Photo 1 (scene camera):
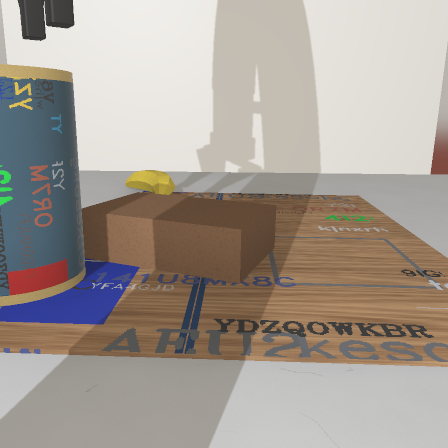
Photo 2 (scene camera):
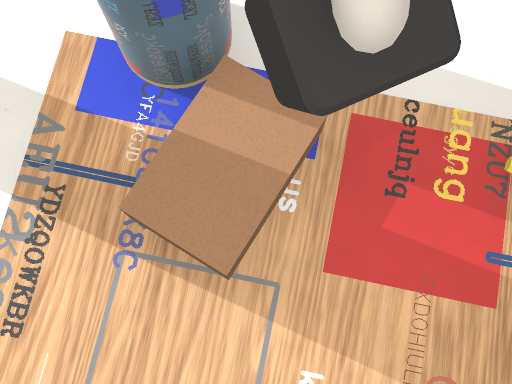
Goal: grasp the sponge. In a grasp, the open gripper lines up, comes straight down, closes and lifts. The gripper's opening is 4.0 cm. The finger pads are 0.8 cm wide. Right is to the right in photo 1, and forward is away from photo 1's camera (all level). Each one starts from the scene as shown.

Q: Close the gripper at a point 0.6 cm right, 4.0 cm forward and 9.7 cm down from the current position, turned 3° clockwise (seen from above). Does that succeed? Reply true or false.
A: false

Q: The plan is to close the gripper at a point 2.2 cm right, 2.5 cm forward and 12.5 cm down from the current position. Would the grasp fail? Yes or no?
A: Yes
